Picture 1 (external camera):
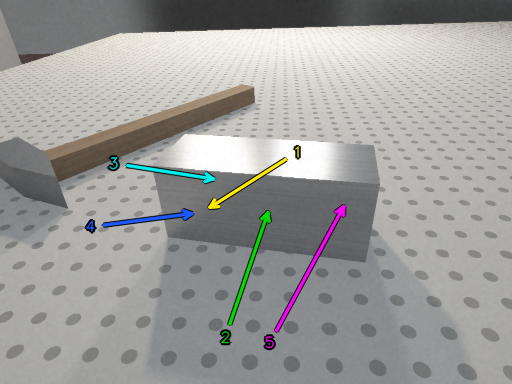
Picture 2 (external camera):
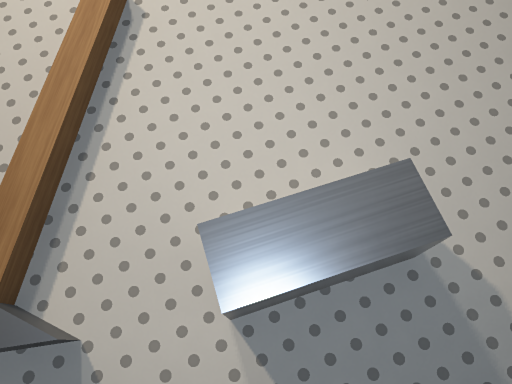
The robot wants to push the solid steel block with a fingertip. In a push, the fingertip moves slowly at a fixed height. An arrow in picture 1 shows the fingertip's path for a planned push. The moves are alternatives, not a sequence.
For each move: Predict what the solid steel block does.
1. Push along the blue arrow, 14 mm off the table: It slides along with almost no turn.
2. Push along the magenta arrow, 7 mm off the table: It slides, and turns counterclockwise by about 40° (seen from above).
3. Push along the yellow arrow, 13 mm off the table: It slides, and turns counterclockwise by about 35° (seen from above).
